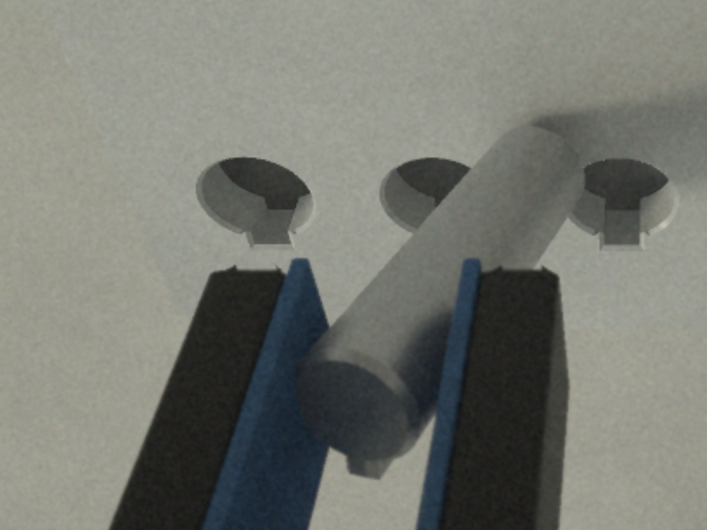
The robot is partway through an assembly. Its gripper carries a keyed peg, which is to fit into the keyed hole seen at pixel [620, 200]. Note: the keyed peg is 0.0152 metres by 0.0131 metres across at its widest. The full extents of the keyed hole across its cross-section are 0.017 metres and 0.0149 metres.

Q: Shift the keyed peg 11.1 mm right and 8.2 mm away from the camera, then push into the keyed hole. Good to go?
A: No. Tilt the keyed peg's rear end 17 degrees right and 14 degrees away from the camera, pivoting on its tip. Then make that move, and slide it straight in.
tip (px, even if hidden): [538, 169]
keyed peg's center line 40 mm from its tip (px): [392, 357]
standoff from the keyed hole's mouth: 3.6 mm
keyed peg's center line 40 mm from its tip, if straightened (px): [506, 441]
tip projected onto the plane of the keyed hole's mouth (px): [541, 150]
